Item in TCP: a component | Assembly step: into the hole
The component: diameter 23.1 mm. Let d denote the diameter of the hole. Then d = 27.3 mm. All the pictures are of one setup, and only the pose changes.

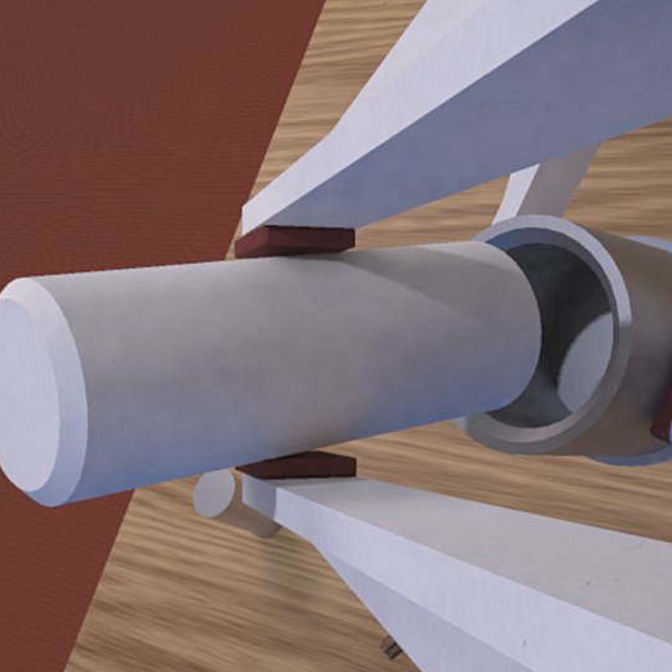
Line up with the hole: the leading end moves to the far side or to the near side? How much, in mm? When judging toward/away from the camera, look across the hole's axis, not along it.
Far side, 2.3 mm
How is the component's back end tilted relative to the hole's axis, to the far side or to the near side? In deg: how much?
Far side, 6 degrees
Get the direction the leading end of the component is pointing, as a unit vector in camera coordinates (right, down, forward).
[0.79, -0.11, 0.61]

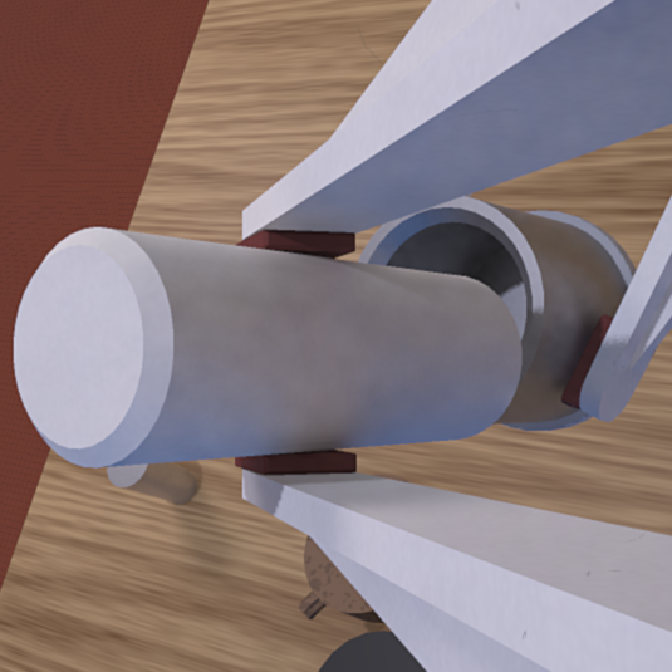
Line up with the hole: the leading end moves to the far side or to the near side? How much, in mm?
Far side, 8.4 mm
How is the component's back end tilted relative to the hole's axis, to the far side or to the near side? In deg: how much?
0 degrees
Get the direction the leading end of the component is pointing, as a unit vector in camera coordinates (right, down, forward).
[0.64, 0.03, 0.77]

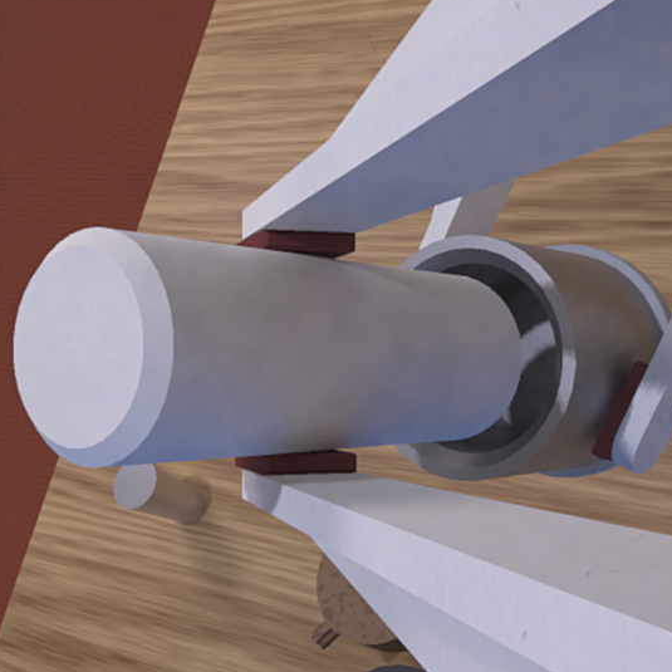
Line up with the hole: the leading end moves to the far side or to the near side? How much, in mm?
0.0 mm
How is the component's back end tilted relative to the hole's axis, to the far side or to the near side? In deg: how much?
0 degrees
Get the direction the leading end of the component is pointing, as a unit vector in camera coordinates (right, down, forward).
[0.64, 0.03, 0.77]

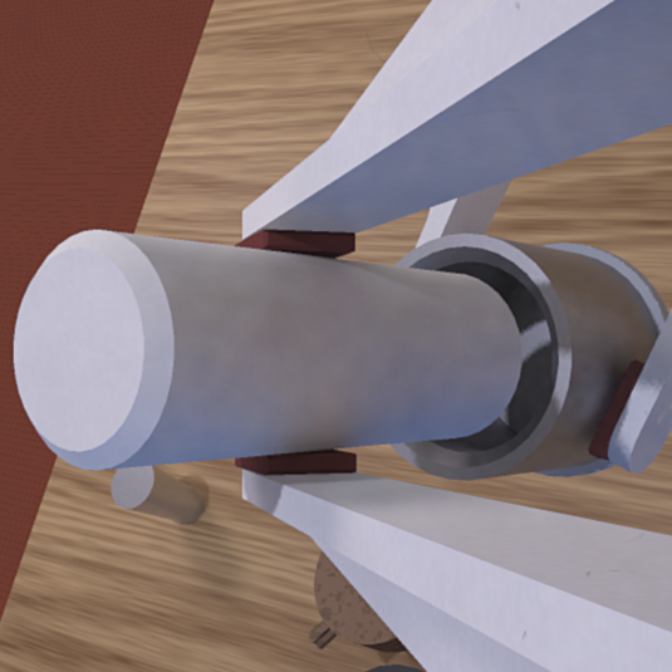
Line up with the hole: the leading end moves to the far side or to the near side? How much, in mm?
Far side, 0.2 mm
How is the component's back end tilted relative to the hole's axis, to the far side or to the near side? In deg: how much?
0 degrees
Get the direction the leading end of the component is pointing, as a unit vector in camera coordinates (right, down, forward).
[0.64, 0.02, 0.77]

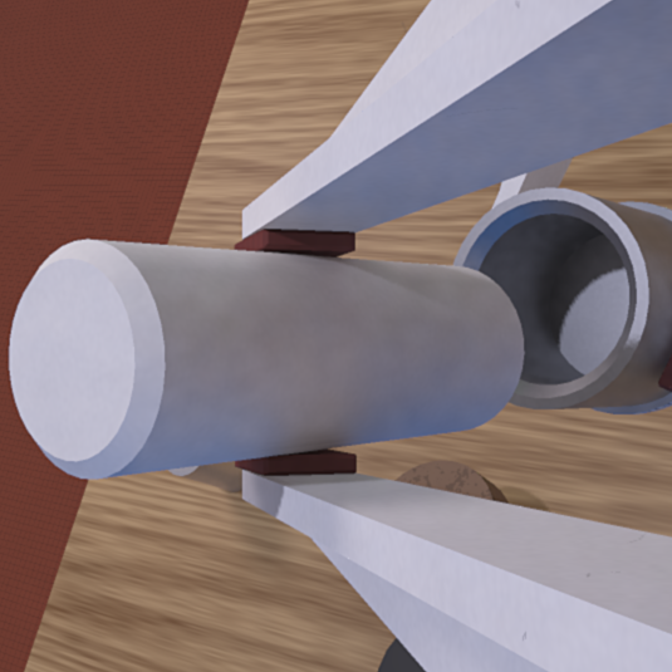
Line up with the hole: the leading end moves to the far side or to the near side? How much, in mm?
Far side, 0.7 mm
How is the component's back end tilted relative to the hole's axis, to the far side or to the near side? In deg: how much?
Far side, 1 degree
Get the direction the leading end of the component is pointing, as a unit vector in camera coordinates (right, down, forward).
[0.66, -0.01, 0.75]

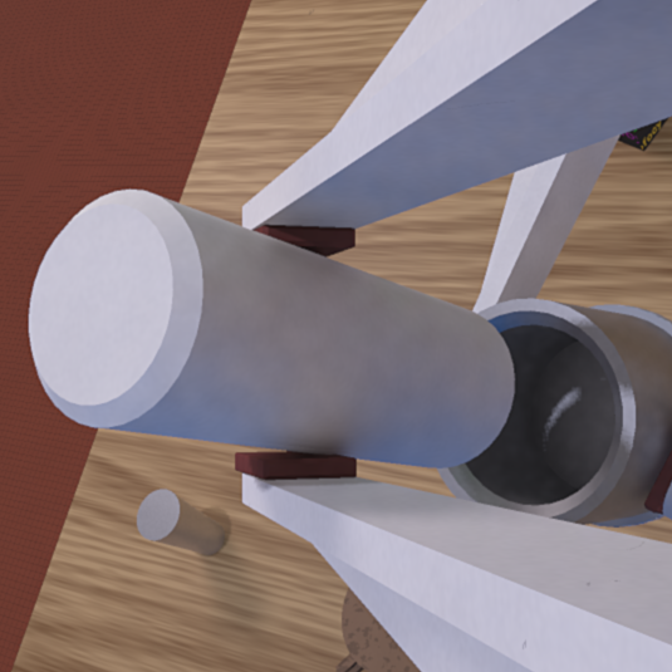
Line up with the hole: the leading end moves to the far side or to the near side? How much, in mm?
Near side, 4.2 mm
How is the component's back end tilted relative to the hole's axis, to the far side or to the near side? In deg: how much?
Near side, 3 degrees
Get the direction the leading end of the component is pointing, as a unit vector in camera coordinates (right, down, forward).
[0.59, 0.15, 0.79]

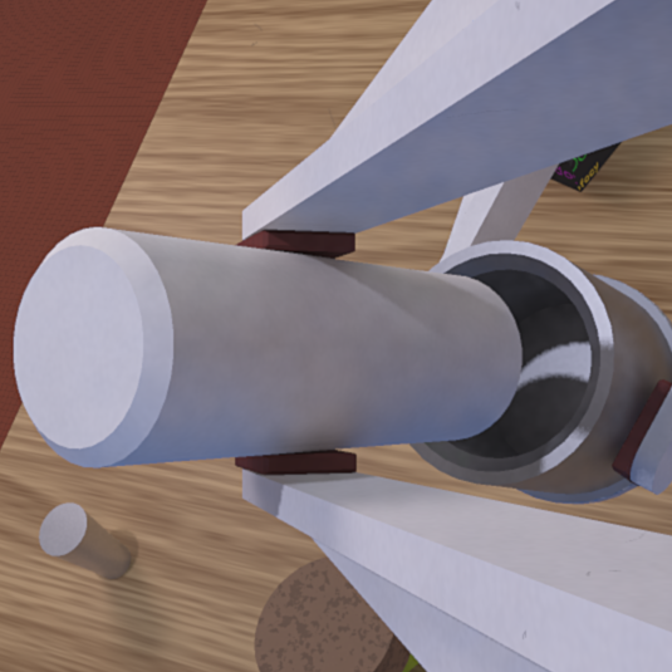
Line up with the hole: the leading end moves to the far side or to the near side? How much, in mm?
Near side, 3.8 mm
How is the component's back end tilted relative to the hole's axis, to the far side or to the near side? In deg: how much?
Far side, 4 degrees
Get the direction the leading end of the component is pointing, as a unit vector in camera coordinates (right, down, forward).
[0.64, 0.03, 0.77]

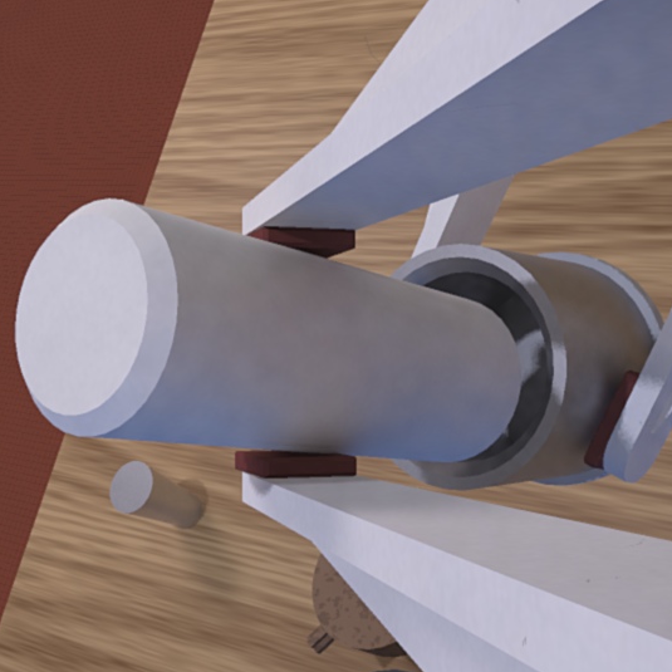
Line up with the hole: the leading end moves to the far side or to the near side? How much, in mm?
Far side, 0.9 mm
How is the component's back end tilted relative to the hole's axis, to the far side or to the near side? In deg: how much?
0 degrees
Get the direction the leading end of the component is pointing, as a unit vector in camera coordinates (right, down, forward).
[0.64, 0.12, 0.76]
